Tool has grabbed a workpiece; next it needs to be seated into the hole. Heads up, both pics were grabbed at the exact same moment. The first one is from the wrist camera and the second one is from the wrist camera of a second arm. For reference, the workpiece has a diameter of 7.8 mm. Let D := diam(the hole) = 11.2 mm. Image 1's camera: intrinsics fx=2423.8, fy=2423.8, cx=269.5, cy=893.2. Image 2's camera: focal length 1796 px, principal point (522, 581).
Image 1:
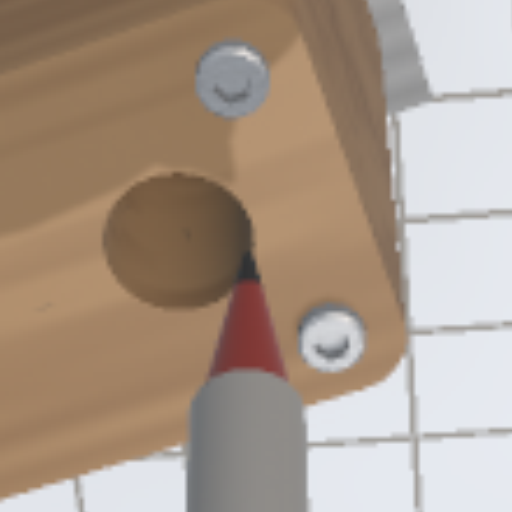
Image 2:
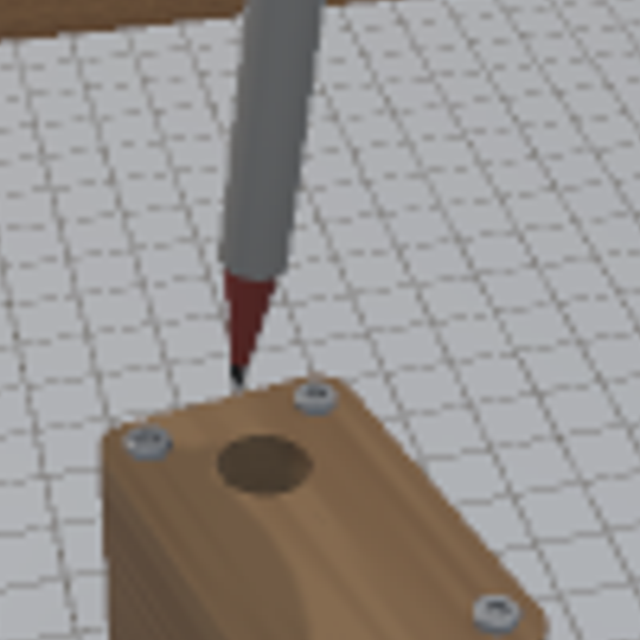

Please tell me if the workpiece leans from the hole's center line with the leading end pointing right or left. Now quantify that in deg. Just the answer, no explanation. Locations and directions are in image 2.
5° left
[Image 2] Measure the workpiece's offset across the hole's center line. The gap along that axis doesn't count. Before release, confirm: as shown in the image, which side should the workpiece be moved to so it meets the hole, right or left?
Right
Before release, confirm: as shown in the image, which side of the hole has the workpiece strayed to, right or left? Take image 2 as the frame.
Left
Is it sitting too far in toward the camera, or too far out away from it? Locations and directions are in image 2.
Too far out away from it
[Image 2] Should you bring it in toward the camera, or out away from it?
In toward the camera
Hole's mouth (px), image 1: (178, 243)
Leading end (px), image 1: (248, 256)
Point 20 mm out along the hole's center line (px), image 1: (173, 391)
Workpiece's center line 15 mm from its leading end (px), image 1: (247, 387)
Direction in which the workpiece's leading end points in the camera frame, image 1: [0.00, -0.76, 0.65]
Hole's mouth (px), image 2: (264, 464)
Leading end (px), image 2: (236, 392)
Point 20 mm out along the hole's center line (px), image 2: (268, 323)
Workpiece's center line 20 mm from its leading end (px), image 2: (254, 245)
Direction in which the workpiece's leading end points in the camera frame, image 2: [-0.20, 0.73, 0.65]
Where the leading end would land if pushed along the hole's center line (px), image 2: (235, 438)
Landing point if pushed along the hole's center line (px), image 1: (248, 208)
